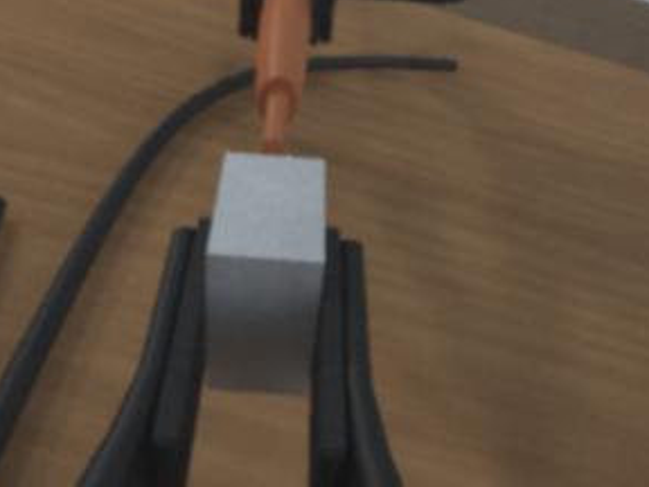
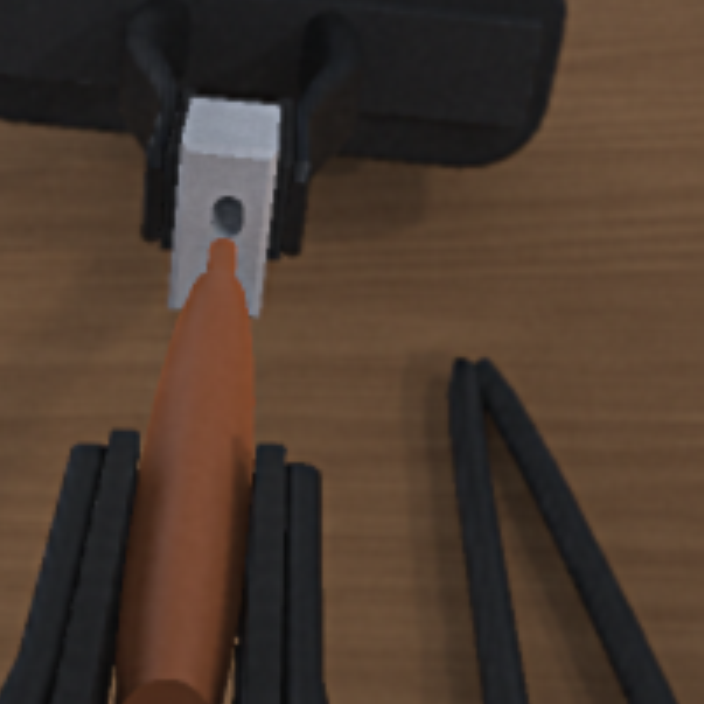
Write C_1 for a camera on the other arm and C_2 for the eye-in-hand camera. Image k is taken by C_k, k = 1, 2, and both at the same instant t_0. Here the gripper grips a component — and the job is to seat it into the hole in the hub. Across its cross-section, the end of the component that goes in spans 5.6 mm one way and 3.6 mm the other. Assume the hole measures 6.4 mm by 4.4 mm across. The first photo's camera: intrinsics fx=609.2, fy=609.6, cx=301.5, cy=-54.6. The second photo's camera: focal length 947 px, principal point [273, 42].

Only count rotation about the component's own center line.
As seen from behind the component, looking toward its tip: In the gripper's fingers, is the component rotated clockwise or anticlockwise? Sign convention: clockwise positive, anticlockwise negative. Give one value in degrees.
0
